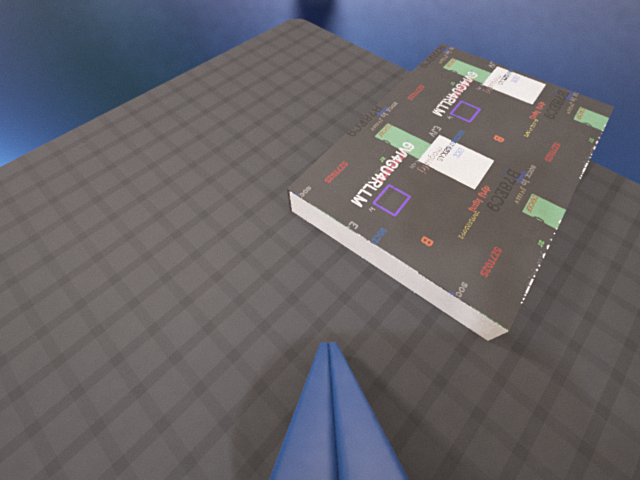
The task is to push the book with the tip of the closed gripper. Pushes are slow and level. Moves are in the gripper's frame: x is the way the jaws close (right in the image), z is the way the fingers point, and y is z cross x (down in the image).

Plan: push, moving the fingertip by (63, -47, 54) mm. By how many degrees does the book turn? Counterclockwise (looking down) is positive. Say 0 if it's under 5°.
0
